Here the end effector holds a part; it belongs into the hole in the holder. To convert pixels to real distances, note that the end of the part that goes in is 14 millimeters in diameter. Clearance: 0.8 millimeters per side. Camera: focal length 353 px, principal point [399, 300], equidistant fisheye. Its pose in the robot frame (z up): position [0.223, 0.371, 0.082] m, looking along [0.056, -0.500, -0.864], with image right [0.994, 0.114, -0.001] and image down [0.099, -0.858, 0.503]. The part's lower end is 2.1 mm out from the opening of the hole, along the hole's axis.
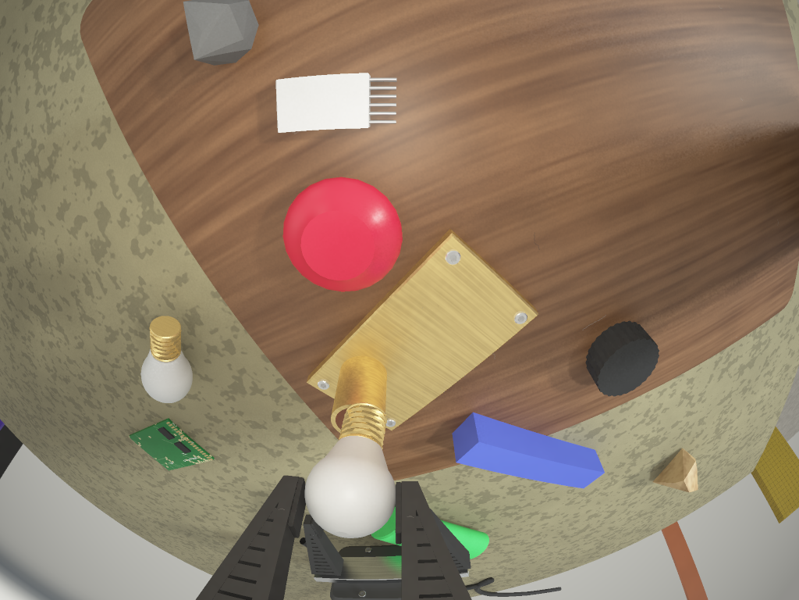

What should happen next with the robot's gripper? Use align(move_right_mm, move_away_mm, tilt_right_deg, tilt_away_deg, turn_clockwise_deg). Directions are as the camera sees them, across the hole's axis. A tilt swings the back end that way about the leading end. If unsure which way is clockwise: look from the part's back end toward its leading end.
align(-2.6, 6.7, 5, -1, 0)
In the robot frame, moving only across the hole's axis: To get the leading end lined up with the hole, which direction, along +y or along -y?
-y
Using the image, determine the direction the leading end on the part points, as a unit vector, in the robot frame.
[0.08, 0.02, -1.00]
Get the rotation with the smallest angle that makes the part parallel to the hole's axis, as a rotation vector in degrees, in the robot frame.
[-1, 5, 0]
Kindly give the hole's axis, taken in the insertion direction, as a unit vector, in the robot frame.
[0.00, 0.00, -1.00]
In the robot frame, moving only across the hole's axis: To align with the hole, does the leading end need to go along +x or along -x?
-x
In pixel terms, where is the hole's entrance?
[357, 422]
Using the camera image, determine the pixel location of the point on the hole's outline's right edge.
[380, 424]
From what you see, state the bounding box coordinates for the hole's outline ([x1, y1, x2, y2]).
[335, 407, 380, 435]
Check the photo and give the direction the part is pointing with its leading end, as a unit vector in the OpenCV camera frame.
[0.08, -0.51, 0.86]
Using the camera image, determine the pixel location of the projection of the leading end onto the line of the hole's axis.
[357, 426]
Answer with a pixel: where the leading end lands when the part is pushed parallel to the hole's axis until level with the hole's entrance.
[366, 410]
